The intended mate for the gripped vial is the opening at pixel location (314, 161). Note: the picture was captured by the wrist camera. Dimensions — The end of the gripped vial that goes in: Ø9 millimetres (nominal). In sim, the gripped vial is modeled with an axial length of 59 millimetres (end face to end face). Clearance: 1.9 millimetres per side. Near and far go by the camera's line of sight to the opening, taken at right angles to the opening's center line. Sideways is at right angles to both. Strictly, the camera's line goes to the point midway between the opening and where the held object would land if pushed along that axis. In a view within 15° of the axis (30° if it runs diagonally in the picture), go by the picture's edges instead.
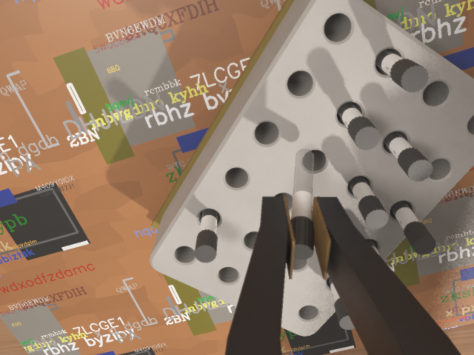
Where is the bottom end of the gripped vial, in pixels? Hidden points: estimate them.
[304, 154]
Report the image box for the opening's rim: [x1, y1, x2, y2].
[302, 150, 326, 172]
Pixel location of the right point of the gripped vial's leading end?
[312, 153]
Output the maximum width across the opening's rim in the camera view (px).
24 px
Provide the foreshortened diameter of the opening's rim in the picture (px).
21 px
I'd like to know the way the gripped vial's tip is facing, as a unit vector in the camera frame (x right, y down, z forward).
[0.14, -0.72, 0.68]
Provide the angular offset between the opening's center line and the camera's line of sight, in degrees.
27 deg
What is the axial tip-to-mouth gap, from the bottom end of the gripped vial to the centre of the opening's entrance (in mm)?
10.1 mm
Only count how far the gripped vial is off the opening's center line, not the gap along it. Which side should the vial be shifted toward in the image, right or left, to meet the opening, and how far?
Right, 3.5 mm
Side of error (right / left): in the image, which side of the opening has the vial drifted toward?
Left
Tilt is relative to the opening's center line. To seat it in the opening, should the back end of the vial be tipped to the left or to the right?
right
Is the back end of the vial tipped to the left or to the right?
left
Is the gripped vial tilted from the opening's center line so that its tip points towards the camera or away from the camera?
towards
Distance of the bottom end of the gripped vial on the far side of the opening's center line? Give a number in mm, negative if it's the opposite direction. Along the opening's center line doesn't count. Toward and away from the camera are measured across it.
-10.6
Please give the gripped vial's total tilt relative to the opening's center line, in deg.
21 deg
